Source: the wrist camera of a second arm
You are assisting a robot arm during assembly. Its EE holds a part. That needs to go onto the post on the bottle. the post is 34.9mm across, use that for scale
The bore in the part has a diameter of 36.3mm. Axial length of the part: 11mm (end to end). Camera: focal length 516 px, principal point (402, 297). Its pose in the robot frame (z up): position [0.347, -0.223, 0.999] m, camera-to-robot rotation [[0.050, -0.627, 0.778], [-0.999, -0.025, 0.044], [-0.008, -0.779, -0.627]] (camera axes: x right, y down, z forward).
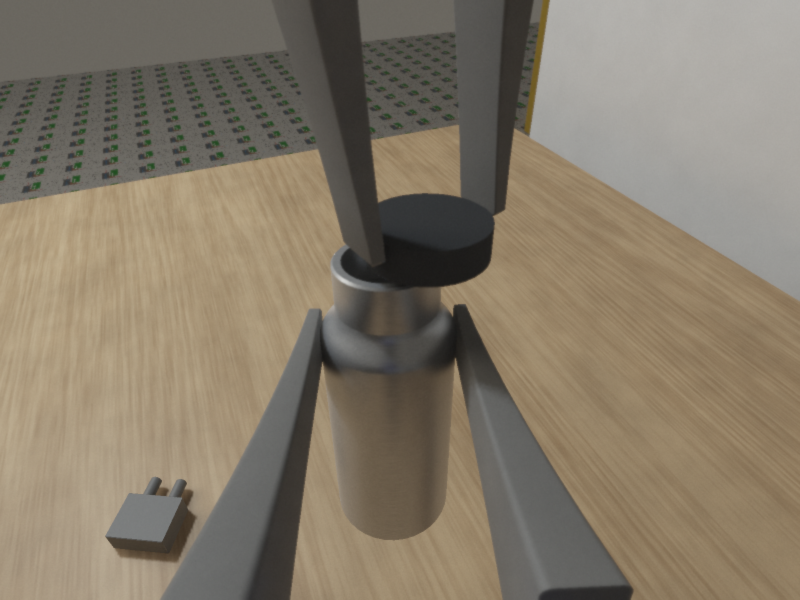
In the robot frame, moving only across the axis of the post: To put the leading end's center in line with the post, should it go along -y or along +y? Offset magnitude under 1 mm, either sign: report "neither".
+y
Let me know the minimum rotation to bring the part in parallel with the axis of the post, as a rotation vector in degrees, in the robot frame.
[0, 0, 0]
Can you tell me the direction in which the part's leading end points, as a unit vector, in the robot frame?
[-0.08, 0.00, -1.00]
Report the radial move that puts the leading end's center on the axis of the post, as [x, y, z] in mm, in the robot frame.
[1.4, 12.7, -0.2]
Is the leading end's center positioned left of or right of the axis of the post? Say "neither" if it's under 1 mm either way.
Right
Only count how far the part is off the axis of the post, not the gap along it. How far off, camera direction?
2 mm too close to the camera.
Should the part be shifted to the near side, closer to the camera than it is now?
No
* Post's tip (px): (386, 259)
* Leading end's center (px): (427, 253)
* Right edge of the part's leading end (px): (490, 253)
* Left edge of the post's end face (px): (332, 259)
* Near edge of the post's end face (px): (384, 288)
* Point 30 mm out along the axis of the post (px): (383, 165)
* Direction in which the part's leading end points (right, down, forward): [0.01, 0.83, 0.56]
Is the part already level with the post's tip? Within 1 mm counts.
No
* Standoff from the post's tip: 3 mm
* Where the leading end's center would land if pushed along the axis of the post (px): (426, 262)
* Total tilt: 0 degrees
